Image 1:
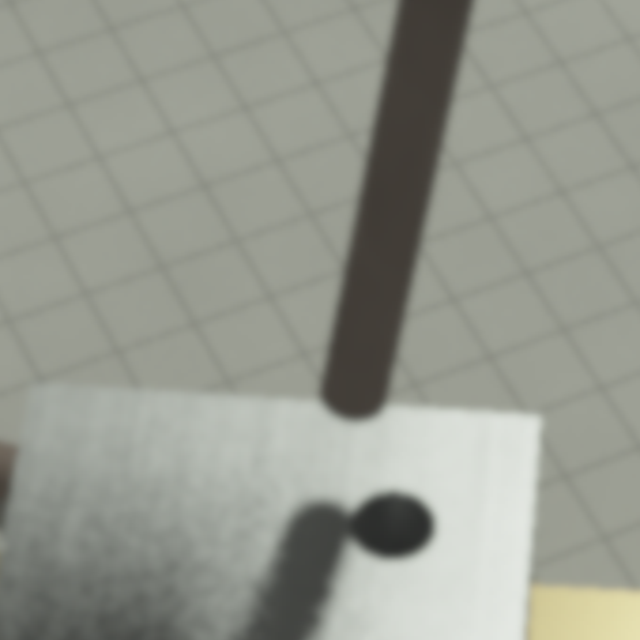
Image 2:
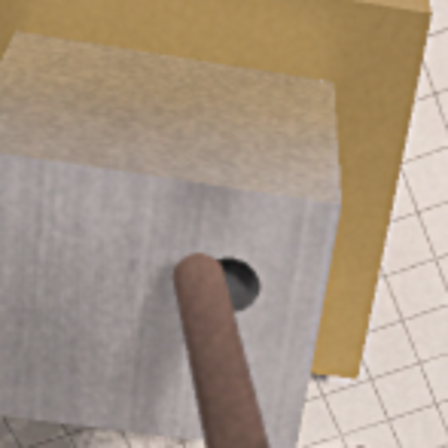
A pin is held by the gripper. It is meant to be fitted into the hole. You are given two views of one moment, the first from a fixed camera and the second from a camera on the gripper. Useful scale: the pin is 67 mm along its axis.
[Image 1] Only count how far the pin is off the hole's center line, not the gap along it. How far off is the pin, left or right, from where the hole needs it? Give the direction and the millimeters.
3 mm left
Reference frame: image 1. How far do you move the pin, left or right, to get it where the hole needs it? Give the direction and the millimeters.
3 mm right
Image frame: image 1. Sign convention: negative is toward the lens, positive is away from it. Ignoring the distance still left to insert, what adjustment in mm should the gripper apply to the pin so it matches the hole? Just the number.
-6
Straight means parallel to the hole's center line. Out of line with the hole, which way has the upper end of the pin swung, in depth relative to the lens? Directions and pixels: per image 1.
Away from the lens
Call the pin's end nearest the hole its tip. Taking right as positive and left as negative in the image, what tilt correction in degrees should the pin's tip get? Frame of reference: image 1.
8°
